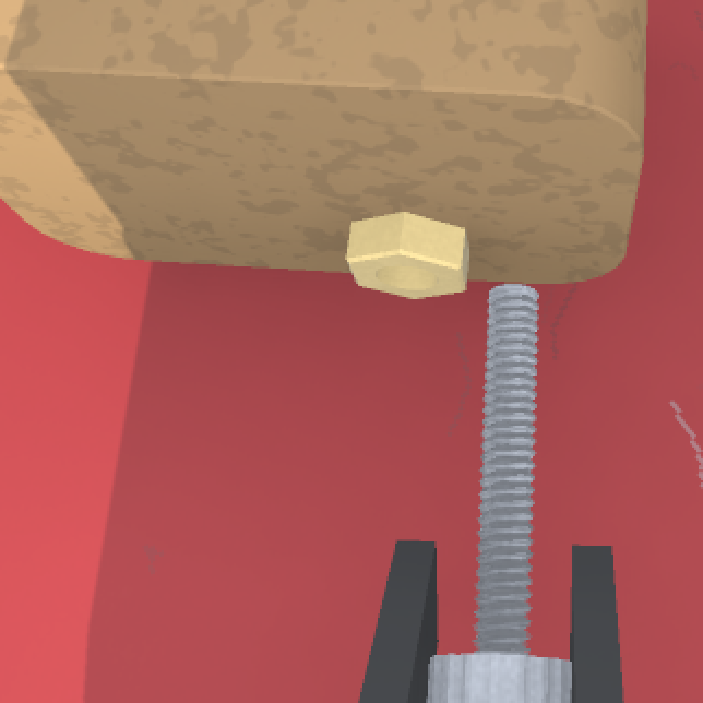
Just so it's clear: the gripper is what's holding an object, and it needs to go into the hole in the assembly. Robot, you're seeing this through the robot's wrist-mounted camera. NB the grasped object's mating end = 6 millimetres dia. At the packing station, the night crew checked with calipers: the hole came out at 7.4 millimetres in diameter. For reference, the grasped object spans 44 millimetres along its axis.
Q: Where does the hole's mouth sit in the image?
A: [407, 277]
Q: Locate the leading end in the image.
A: [513, 292]
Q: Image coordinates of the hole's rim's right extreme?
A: [438, 281]
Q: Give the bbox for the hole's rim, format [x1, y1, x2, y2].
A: [374, 265, 438, 289]
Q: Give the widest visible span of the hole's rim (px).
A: 64 px
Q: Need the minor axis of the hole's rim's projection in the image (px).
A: 23 px
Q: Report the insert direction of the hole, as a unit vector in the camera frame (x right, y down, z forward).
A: [0.07, -0.90, 0.43]
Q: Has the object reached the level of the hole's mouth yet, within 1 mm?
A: Yes
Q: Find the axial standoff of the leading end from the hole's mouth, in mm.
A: 0.3 mm
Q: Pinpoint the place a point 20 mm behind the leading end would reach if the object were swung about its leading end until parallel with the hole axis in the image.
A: [500, 466]
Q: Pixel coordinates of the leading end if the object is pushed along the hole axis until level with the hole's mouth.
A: [513, 290]
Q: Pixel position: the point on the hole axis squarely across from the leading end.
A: [406, 280]
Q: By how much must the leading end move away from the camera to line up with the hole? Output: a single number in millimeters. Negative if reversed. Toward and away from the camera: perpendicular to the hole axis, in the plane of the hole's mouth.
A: -0.6
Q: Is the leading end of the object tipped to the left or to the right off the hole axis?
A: Left
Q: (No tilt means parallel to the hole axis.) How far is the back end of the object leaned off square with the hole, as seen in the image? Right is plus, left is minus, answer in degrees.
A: 2.2°
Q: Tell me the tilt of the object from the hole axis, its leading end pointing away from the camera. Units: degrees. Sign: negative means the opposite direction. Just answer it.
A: 2.5
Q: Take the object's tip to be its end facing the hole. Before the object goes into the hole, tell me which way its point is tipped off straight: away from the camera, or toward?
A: Away
